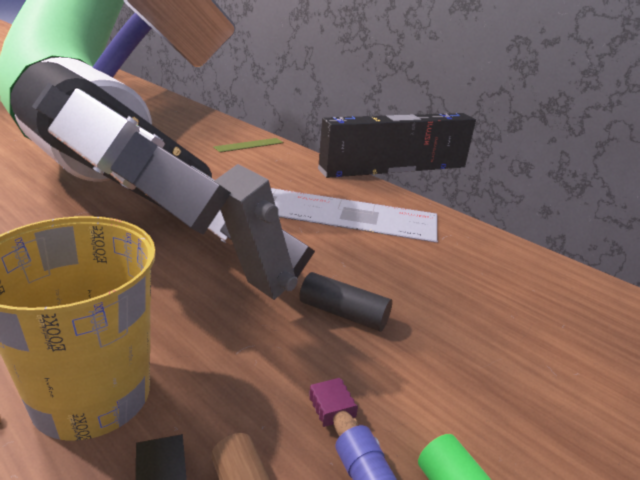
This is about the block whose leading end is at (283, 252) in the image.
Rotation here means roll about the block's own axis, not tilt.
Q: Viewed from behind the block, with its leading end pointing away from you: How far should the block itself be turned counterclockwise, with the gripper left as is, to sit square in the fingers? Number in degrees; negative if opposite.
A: -28
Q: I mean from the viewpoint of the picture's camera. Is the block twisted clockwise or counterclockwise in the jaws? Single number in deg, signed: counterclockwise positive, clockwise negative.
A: -28
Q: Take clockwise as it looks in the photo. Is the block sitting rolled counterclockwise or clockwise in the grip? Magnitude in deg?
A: clockwise, 28°
